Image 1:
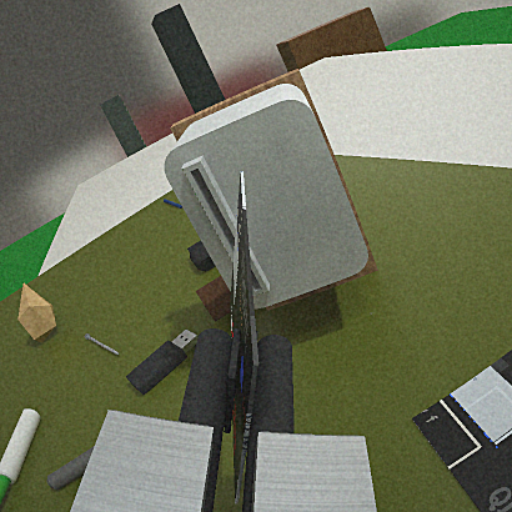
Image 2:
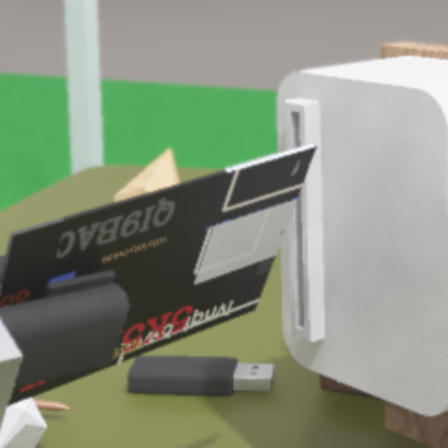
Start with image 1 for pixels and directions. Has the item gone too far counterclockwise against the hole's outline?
No
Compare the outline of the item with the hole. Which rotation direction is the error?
Clockwise
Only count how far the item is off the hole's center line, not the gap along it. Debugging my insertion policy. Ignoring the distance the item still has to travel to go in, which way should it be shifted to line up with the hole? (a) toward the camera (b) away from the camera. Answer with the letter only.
b
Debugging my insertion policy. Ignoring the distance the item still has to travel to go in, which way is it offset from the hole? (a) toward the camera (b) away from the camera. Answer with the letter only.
a
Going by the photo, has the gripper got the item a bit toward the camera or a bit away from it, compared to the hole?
A bit toward the camera, 2.1 mm.
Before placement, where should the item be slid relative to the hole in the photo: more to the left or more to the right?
It should be slid more to the left.
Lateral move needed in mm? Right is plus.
-3.3 mm
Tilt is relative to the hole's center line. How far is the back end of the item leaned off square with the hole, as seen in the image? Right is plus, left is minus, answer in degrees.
5°
